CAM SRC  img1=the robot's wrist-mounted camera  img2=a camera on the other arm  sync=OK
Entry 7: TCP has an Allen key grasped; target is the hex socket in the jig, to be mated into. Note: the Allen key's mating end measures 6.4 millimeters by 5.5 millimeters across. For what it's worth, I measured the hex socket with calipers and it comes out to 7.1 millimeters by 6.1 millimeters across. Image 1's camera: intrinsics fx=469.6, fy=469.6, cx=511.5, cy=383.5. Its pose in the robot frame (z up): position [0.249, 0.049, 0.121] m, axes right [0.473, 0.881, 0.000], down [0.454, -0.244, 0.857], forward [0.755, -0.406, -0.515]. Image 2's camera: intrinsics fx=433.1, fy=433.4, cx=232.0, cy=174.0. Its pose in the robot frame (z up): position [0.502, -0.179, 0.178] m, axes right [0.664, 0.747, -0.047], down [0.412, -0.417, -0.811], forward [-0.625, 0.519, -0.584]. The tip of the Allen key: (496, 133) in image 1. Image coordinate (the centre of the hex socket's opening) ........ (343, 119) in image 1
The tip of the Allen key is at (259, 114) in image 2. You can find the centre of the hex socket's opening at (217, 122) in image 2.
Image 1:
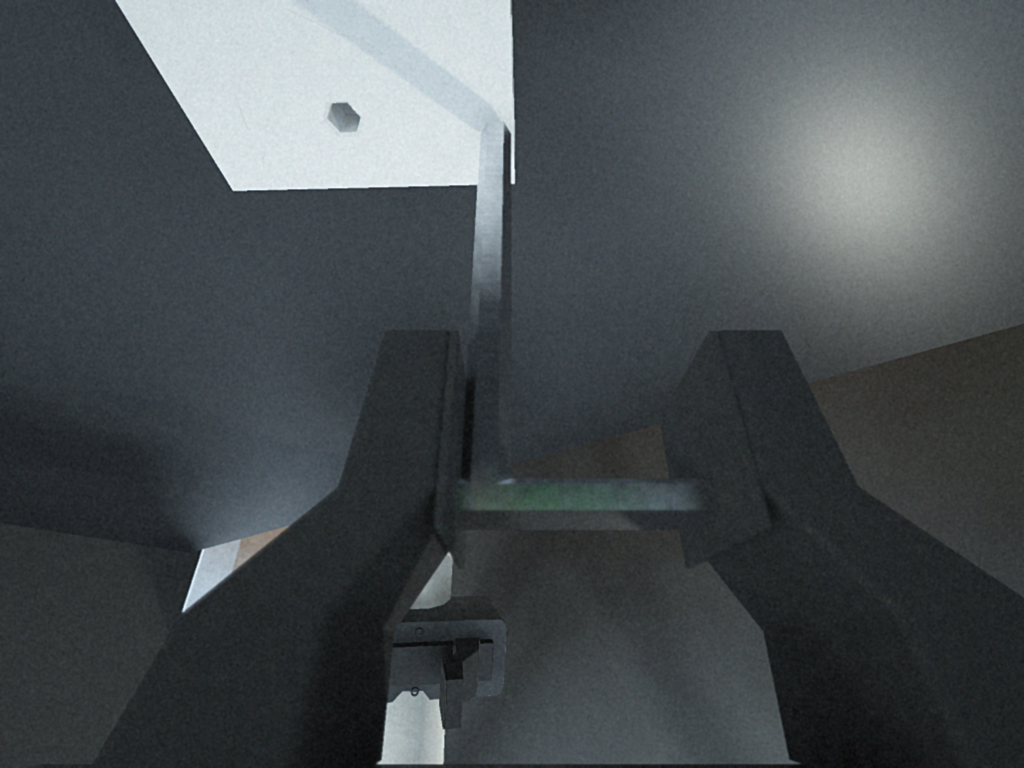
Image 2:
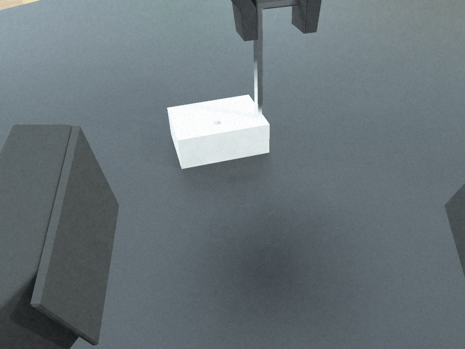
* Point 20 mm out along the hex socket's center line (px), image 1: (323, 181)
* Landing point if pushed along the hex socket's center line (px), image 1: (496, 127)
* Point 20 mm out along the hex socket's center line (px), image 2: (215, 97)
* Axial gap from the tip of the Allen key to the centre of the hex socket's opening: 2.0 mm
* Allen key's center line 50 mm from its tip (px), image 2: (258, 47)
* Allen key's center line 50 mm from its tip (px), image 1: (490, 324)
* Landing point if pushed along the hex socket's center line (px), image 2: (259, 116)
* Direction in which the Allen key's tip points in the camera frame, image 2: [0.05, 0.81, 0.58]

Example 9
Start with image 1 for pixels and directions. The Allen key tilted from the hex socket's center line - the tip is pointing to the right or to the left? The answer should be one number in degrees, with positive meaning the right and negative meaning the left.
0.0

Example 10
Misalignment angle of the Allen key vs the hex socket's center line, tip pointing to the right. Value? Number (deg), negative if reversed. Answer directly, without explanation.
0.0
